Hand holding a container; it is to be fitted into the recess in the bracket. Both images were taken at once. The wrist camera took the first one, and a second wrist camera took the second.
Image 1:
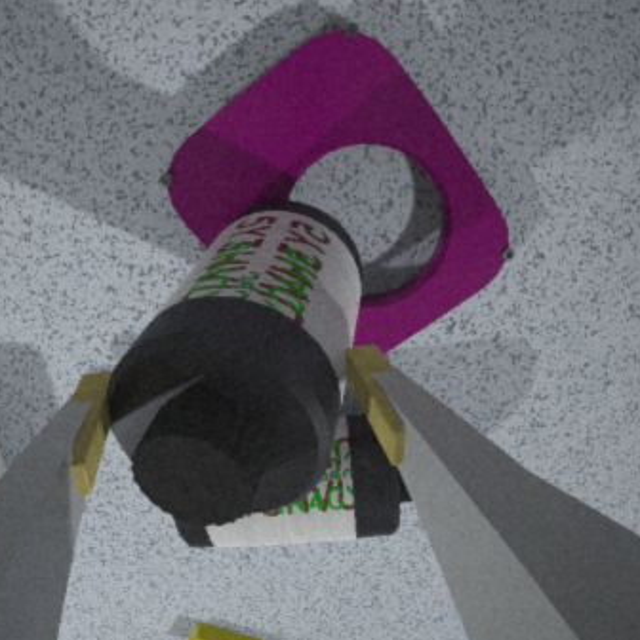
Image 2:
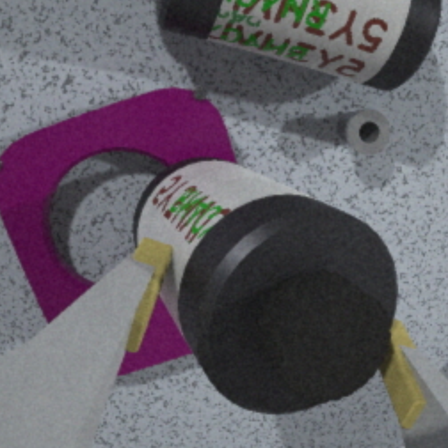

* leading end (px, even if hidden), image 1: (288, 269)
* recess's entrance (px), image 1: (367, 227)
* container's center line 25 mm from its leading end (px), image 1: (271, 307)
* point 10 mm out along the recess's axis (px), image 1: (370, 236)
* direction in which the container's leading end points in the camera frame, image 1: [0.28, -0.51, 0.81]
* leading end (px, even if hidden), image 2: (200, 224)
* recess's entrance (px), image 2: (119, 226)
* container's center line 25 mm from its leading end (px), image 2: (223, 245)
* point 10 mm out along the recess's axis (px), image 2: (118, 235)
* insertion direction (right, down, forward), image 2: [-0.21, -0.34, 0.91]
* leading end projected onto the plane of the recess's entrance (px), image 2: (198, 218)
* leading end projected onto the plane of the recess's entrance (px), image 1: (288, 261)

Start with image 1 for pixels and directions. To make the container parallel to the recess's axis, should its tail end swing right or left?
right

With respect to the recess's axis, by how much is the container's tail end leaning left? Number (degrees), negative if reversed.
+10

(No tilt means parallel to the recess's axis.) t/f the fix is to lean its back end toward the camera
true

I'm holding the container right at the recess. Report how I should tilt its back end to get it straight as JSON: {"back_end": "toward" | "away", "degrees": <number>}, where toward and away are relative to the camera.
{"back_end": "toward", "degrees": 3}

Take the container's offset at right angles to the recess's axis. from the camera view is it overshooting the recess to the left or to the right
to the left

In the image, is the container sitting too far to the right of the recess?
No

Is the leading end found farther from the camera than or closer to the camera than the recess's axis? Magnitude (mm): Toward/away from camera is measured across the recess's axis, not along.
7.7 mm farther

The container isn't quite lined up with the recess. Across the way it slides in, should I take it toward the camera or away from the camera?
toward
